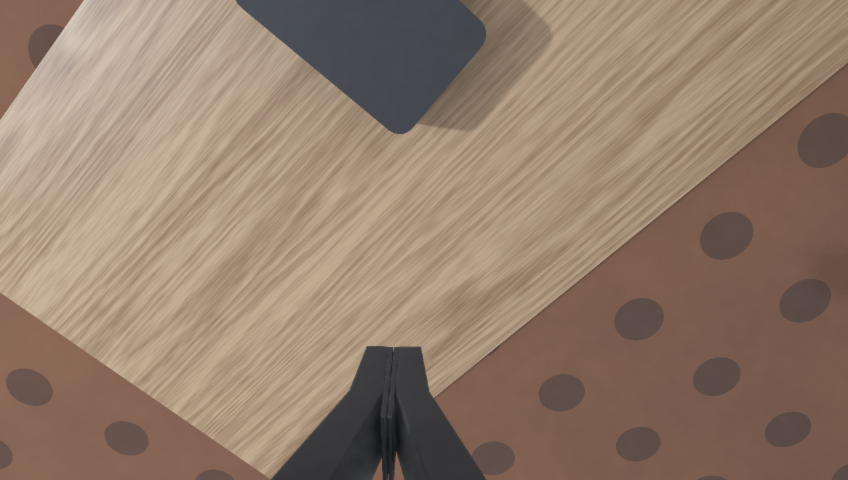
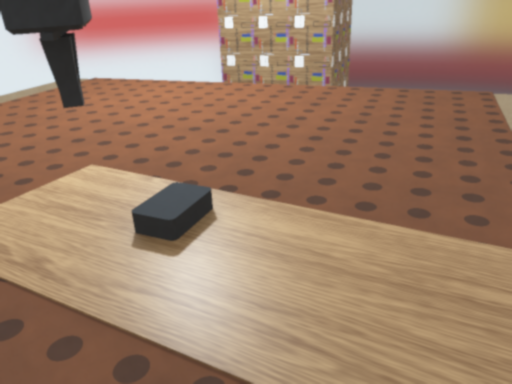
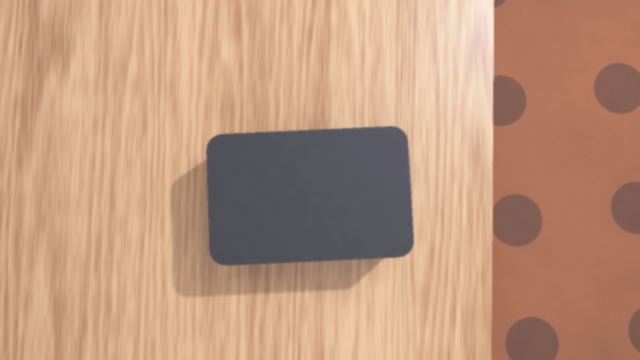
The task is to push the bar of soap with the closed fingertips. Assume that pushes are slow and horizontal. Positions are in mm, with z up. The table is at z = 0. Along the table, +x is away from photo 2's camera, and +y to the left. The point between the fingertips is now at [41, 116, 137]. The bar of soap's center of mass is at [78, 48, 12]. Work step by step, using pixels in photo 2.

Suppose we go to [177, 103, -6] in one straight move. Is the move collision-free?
Path of the gripper's tip: [74, 105] to [146, 188]
Height above the table: 137 mm to -6 mm
After 190 mm, a finger hits the table at [138, 186].
Answer: No.
